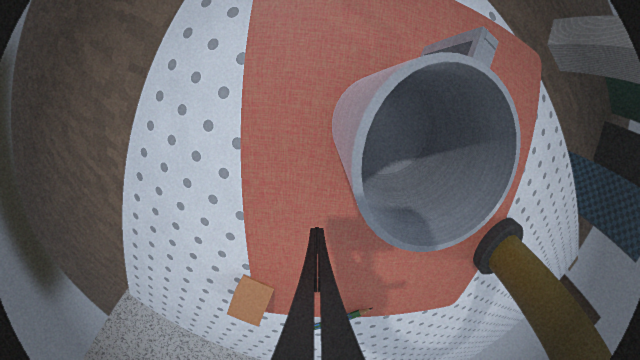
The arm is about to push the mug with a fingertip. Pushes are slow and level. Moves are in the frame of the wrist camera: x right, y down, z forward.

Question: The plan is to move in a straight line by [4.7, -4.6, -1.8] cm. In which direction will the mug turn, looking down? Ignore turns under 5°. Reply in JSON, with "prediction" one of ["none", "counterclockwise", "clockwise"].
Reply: {"prediction": "none"}
